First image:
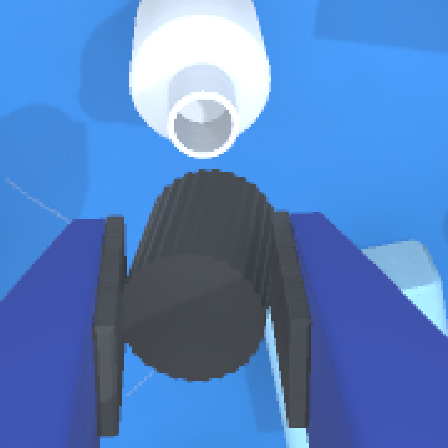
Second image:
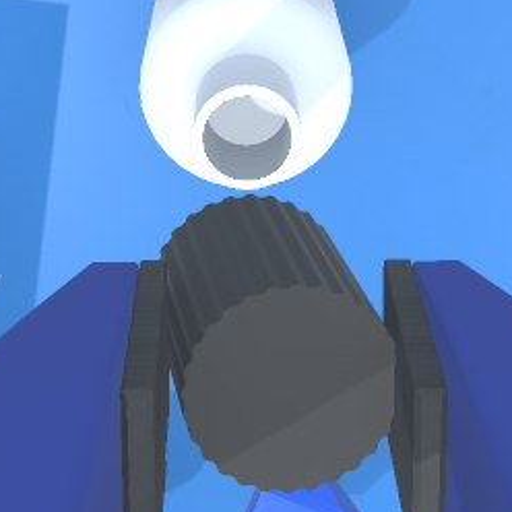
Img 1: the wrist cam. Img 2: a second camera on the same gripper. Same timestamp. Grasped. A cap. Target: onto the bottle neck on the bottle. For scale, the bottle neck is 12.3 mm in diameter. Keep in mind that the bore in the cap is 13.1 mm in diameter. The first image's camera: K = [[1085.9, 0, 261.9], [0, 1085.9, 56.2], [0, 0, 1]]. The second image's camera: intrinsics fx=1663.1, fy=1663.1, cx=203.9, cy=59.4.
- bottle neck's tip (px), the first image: (203, 125)
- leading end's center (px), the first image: (213, 227)
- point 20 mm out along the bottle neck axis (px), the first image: (207, 176)
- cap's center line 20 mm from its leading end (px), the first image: (193, 309)
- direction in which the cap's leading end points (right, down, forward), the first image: [0.08, -0.34, 0.94]
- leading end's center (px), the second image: (246, 286)
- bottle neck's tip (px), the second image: (247, 138)
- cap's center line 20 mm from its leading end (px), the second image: (288, 379)
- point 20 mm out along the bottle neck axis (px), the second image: (248, 197)
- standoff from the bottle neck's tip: 39.3 mm
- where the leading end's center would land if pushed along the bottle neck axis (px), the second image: (244, 152)
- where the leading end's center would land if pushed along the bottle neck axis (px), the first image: (205, 116)
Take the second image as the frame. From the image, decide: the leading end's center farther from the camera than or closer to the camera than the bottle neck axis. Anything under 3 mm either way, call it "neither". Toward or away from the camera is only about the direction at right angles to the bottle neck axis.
neither
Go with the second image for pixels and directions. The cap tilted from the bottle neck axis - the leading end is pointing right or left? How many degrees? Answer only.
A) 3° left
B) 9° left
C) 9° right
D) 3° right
B
